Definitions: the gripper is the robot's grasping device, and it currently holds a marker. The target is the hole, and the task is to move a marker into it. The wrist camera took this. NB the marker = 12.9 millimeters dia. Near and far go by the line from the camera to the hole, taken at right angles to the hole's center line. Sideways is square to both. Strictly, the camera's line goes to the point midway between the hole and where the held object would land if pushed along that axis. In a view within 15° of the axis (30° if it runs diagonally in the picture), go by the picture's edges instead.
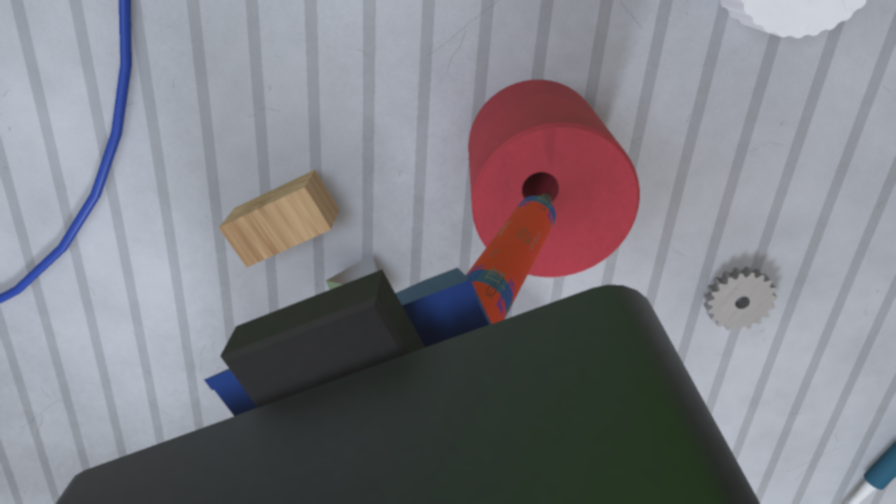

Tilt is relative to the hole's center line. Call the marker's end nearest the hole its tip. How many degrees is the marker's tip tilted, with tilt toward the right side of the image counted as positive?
14°

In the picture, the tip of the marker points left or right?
right

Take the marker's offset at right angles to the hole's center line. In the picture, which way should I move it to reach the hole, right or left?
left

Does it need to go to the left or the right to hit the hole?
left

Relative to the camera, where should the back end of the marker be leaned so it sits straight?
Away from the camera

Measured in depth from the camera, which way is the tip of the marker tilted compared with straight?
Away from the camera
